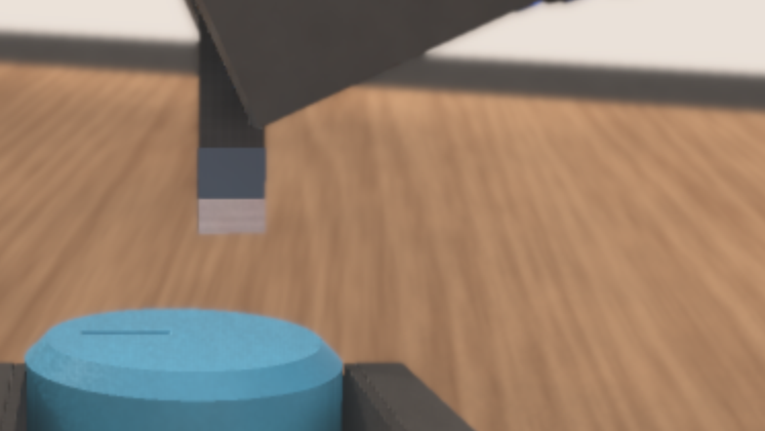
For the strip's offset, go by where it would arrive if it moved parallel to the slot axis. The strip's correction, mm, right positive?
-12.2 mm
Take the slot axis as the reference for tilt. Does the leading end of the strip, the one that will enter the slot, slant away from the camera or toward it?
toward
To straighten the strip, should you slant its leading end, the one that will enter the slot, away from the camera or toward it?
away
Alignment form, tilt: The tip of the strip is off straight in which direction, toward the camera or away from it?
The tip is off straight by 4° toward the camera.
